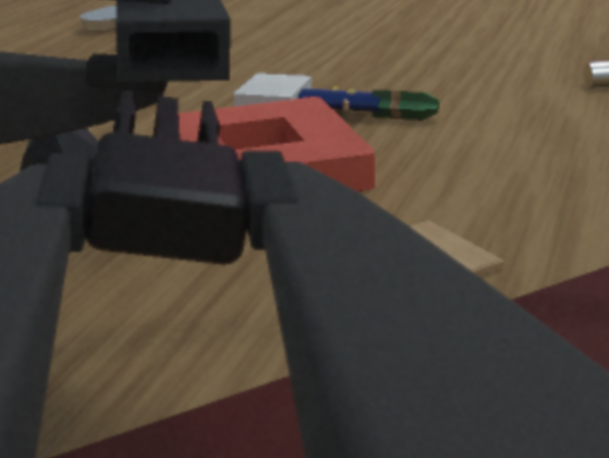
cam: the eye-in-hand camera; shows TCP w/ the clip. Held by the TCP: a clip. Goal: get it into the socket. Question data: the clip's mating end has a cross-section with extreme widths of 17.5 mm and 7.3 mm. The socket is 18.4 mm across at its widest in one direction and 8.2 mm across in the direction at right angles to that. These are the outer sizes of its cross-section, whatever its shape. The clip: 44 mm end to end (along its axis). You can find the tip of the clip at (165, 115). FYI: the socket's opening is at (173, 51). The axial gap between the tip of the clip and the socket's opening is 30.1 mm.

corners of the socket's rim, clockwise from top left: (128, 32), (218, 30), (218, 69), (129, 71)
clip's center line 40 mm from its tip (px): (166, 212)
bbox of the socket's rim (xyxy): [128, 30, 218, 71]
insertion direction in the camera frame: [-0.04, -0.30, 0.95]
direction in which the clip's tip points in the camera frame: [0.00, -0.33, 0.94]
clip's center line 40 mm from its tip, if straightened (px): (178, 205)
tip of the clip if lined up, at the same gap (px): (182, 92)
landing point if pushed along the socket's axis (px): (158, 70)
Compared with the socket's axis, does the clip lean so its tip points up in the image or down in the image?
up
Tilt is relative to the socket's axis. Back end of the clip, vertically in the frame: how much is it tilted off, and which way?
2°, down
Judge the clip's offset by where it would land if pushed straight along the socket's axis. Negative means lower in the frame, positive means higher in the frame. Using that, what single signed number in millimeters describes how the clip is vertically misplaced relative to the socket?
-4.1 mm
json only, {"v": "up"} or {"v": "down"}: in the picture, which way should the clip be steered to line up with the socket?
{"v": "up"}
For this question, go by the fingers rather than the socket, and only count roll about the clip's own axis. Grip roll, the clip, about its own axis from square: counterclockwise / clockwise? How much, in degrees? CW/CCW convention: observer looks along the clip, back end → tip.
clockwise, 8 degrees
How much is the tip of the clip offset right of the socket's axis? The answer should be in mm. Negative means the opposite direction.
-3.1
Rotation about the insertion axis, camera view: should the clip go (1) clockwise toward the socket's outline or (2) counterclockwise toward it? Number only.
2
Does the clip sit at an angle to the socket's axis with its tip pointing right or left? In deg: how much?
right, 2 degrees
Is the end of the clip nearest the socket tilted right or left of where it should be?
right
